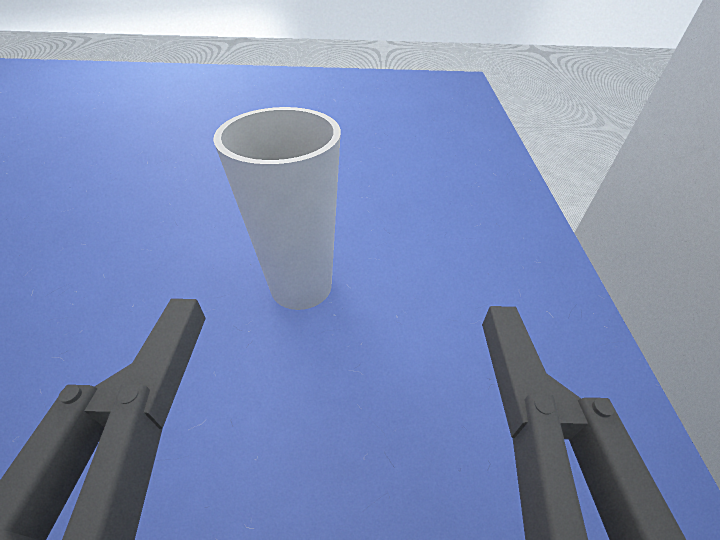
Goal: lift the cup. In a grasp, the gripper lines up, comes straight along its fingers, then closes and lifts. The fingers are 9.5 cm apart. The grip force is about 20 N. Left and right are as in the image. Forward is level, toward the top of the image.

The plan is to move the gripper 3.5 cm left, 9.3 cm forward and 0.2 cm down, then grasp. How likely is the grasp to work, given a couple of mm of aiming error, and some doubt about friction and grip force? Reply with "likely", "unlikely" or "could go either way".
could go either way
